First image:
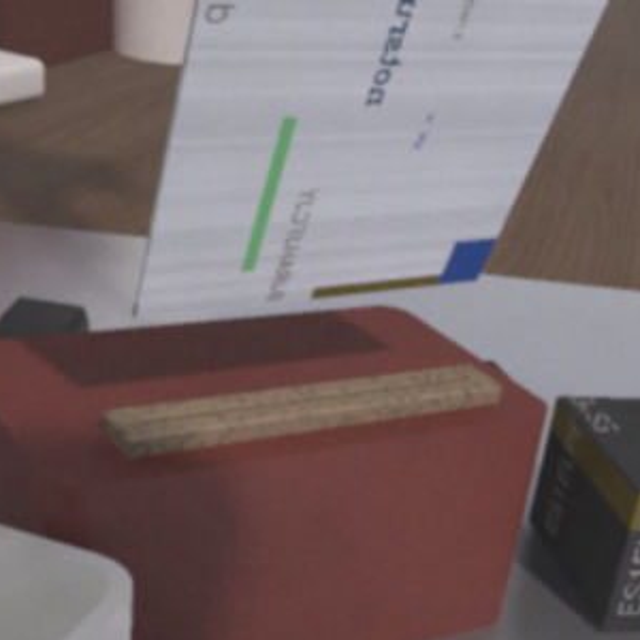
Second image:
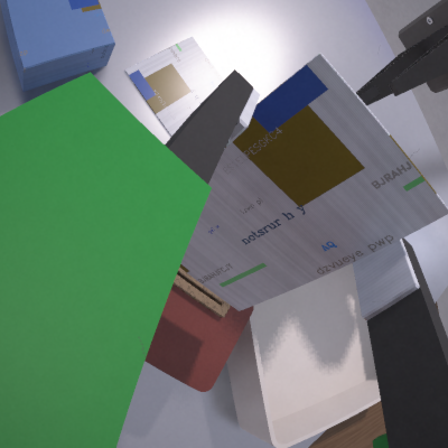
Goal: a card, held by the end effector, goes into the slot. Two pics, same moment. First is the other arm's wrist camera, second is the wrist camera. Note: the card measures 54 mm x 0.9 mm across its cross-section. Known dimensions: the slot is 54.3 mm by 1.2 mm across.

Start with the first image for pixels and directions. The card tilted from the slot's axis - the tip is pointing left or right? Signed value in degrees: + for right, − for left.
-9.8
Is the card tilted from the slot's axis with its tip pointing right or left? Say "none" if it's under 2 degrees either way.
left
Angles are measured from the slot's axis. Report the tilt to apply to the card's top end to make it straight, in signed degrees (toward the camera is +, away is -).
-19.2°
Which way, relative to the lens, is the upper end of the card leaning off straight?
Toward the lens
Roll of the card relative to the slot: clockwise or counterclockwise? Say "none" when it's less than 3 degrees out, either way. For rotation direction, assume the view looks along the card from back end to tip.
none
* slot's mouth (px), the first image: (317, 396)
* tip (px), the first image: (318, 297)
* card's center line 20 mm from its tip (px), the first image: (359, 177)
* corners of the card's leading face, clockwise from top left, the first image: (142, 314), (466, 278), (469, 282), (145, 318)
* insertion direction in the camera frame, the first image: [-0.13, 0.86, 0.50]
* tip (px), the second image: (183, 269)
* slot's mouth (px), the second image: (169, 266)
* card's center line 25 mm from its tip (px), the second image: (227, 244)
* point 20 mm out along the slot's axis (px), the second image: (187, 264)
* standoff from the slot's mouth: 14.9 mm
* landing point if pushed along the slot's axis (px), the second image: (170, 270)
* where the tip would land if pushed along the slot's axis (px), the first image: (306, 395)
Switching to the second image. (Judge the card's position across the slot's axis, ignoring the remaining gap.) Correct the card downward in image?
No
